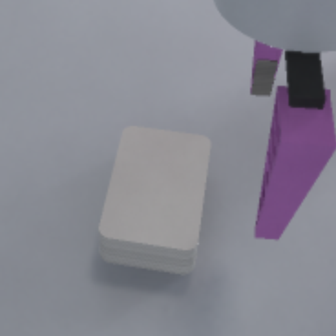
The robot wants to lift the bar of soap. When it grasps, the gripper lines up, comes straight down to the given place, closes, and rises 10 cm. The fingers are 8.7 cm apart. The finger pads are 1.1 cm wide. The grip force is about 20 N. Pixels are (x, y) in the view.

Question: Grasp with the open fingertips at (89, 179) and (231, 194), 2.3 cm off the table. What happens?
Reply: It's held firmly, and lifts cleanly.
